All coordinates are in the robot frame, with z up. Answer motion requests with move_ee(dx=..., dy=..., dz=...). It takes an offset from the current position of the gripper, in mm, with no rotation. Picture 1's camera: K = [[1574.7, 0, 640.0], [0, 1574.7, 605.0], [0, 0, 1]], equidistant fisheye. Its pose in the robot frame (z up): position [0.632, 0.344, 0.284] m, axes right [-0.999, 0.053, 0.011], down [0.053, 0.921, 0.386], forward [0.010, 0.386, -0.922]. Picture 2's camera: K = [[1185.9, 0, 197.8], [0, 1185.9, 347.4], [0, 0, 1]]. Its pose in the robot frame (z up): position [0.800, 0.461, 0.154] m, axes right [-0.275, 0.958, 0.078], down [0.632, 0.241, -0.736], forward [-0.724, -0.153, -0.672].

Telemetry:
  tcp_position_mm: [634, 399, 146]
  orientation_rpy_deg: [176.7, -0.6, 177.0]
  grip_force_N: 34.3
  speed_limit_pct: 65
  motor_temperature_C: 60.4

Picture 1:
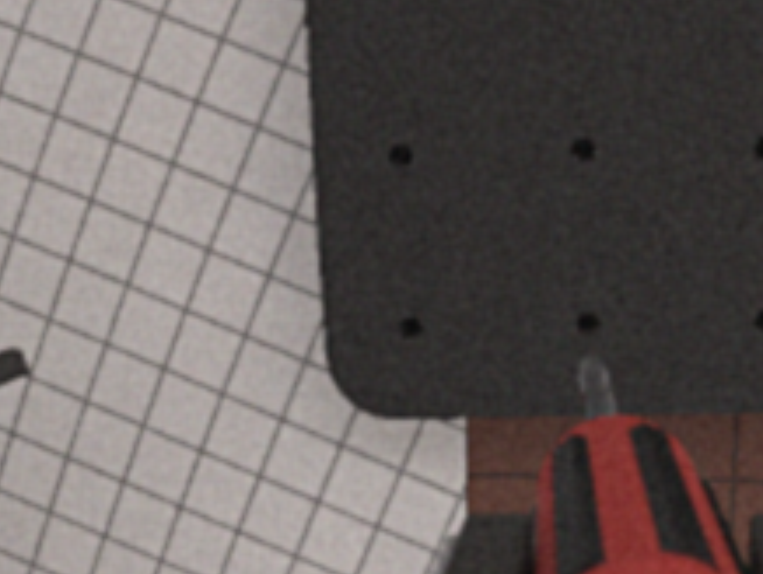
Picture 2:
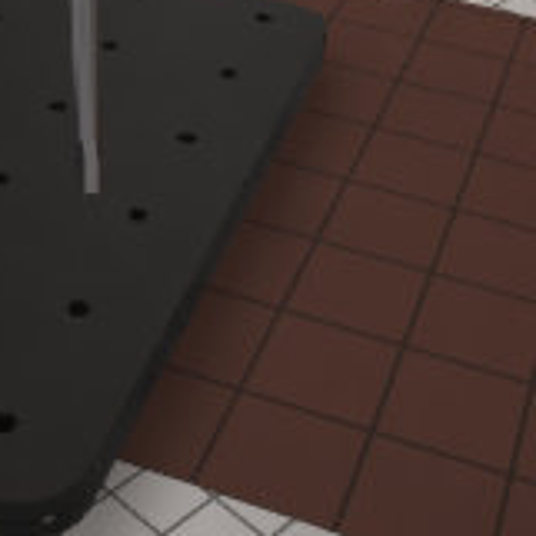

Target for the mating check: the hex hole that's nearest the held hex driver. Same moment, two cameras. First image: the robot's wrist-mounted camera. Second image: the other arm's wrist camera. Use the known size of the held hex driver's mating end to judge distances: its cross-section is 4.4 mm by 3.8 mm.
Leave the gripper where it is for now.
move_ee(dx=0, dy=0, dz=0)
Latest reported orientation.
[176.7, -0.6, 177.0]
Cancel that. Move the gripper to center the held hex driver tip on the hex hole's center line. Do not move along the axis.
move_ee(dx=1, dy=-1, dz=0)
